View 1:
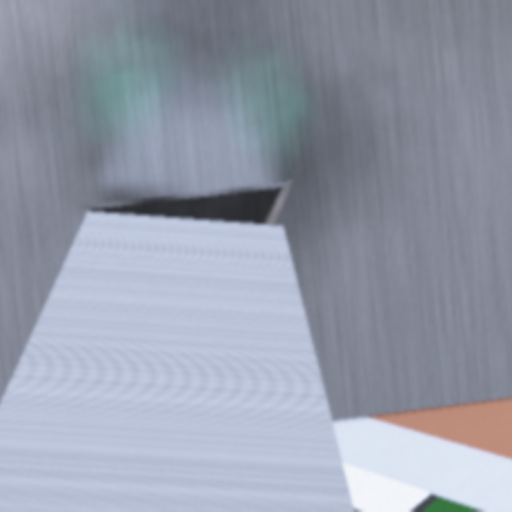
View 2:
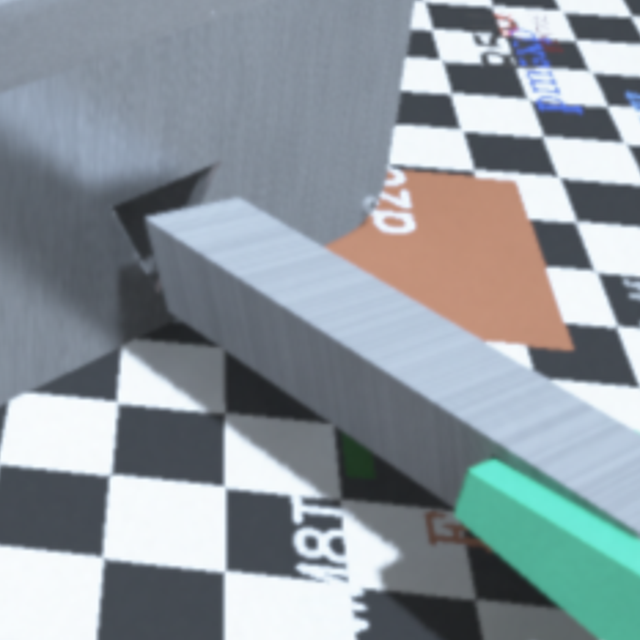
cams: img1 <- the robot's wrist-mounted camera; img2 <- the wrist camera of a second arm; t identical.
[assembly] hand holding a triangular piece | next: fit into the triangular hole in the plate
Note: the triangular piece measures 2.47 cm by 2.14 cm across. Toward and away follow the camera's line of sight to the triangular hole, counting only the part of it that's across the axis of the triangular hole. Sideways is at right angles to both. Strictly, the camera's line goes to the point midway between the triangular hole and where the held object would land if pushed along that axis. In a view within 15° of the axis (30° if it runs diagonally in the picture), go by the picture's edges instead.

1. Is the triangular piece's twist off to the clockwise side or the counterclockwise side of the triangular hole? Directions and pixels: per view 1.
clockwise

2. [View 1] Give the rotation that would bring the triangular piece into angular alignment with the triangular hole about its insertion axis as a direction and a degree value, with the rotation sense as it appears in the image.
anticlockwise 11 deg

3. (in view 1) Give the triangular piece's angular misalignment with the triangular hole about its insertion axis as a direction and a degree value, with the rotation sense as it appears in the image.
clockwise 11 deg

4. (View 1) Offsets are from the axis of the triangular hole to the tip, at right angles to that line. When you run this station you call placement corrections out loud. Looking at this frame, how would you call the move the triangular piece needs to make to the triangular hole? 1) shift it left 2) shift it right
2

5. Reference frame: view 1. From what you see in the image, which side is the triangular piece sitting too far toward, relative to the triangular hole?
The left

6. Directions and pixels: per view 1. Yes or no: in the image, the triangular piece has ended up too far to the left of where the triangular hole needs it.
Yes

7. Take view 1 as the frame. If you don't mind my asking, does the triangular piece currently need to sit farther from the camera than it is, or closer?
closer

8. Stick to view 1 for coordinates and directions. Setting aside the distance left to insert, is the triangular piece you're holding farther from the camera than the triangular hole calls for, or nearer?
Farther

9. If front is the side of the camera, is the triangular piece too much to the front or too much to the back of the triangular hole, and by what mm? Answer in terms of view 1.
Too much to the back, 0.6 mm.
